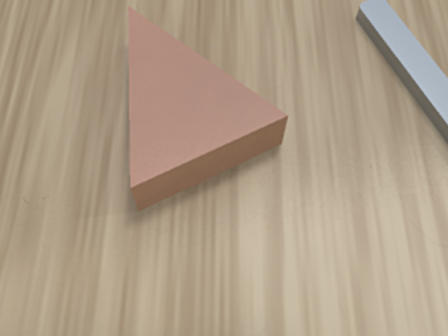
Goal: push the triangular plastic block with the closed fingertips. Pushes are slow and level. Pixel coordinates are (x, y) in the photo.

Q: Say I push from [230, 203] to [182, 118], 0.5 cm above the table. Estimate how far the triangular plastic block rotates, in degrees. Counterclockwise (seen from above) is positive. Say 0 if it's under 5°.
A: 0
